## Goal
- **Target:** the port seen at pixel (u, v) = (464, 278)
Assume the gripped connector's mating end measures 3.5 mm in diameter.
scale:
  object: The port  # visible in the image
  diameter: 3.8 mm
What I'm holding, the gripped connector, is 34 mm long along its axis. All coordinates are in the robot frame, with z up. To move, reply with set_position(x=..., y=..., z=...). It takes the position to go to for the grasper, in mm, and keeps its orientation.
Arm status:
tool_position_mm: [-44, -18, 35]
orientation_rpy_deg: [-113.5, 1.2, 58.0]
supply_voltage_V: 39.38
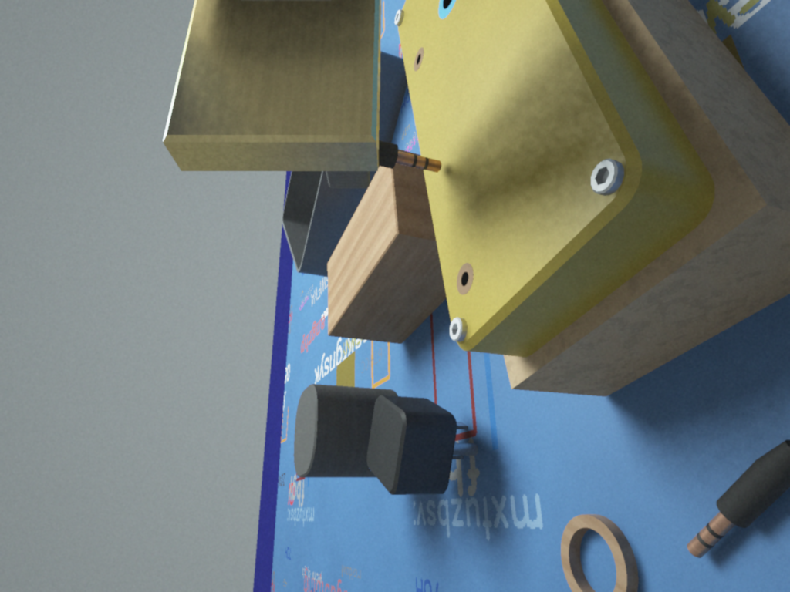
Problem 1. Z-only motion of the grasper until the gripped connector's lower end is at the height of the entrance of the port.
set_position(x=-44, y=-18, z=33)
